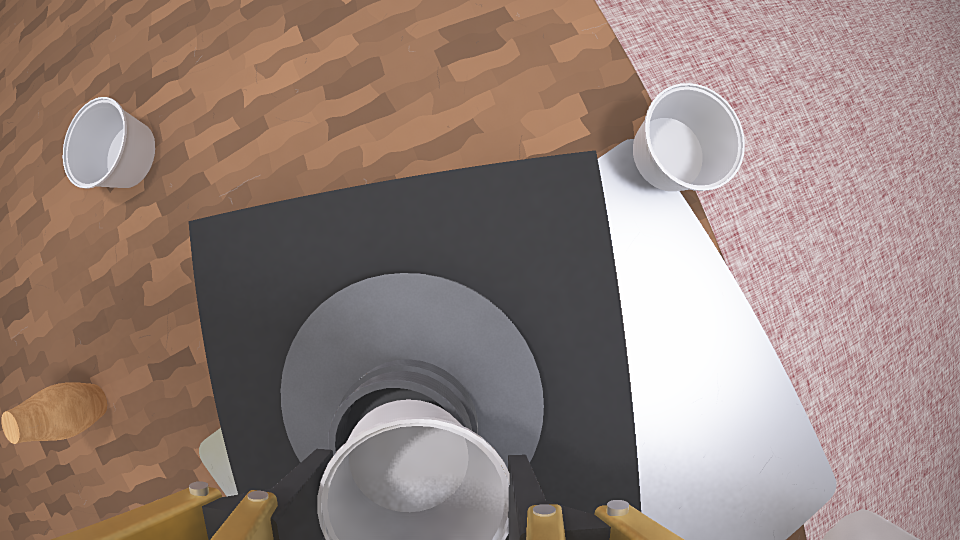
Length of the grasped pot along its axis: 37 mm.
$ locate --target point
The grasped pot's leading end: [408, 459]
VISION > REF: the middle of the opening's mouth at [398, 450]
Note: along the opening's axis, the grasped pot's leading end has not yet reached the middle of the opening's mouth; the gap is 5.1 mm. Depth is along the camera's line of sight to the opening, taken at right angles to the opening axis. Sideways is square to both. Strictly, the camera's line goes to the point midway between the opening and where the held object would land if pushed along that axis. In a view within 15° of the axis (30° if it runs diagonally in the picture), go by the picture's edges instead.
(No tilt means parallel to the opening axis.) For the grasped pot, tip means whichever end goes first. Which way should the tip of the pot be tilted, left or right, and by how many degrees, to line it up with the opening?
Right, 11 degrees
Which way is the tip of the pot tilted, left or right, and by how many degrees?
Left, 11 degrees
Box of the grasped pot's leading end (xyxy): [346, 399, 470, 513]
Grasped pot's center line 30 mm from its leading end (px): [415, 500]
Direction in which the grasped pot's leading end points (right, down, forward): [-0.19, -0.01, 0.98]
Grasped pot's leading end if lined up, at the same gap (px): [395, 455]
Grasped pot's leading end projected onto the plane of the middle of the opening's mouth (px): [410, 453]
